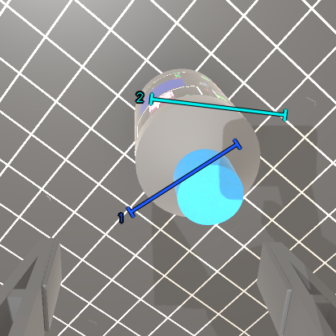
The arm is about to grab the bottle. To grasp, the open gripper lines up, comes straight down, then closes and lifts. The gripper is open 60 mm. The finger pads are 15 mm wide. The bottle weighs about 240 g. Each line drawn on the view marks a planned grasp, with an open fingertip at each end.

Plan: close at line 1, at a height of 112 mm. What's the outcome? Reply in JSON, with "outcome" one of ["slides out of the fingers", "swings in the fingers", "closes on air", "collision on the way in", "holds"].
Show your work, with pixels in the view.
Open fingertips: (130, 212) and (237, 144)
Way in: clear.
The fingers overlap it by 24 mm from their tips.
Width at the pads: 30 mm
Once gripped, the pads press on it about 25° from head-on.
Weight: about 240 g
Center of mass: (188, 138), 3 mm horizontally from the middle of where it's gripped
The pads can hold that.
Answer: {"outcome": "holds"}
